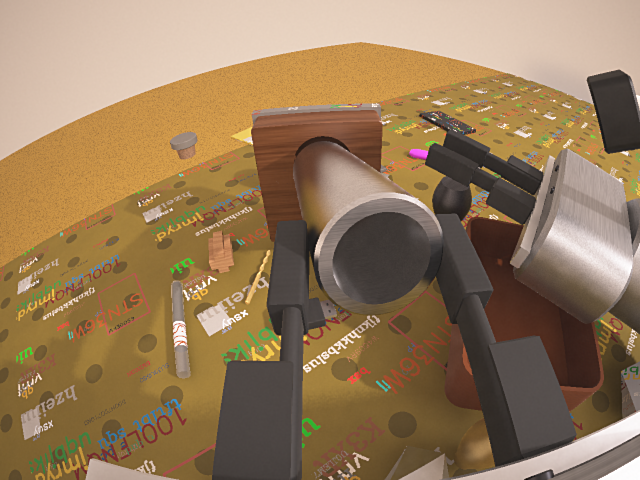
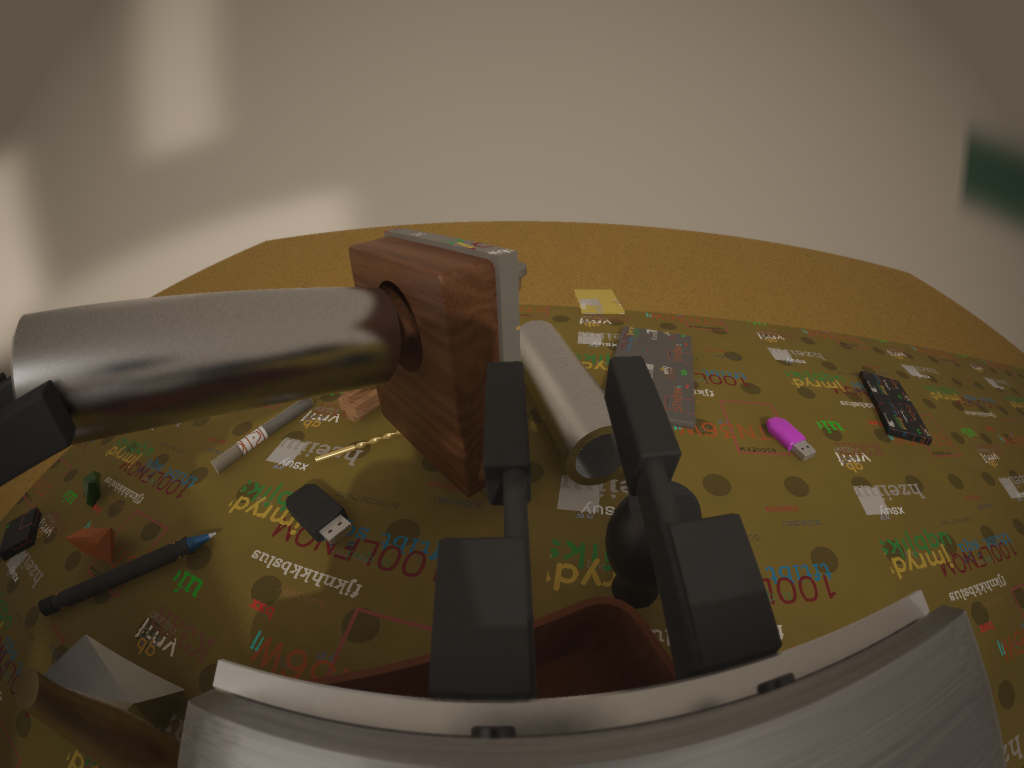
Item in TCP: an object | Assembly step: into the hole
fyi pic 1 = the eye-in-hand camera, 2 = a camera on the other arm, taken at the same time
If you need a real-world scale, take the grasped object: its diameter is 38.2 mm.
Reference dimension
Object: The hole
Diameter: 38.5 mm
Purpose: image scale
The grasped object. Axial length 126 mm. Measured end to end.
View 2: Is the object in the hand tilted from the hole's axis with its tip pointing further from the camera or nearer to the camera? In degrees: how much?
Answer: further, 14°

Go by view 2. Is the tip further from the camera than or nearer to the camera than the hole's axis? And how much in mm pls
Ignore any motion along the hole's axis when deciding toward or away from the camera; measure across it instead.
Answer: 0.0 mm

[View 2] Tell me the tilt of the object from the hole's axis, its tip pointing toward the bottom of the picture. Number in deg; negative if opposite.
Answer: 13
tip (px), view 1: (323, 171)
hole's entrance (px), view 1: (323, 162)
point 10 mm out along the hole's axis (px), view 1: (323, 170)
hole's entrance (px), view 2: (397, 327)
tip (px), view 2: (372, 336)
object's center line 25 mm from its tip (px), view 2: (313, 342)
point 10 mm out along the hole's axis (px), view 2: (375, 335)
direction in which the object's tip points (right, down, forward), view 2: [0.63, -0.14, 0.76]
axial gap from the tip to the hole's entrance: 11.2 mm
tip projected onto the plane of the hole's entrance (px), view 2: (397, 327)
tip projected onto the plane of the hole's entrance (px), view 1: (323, 162)
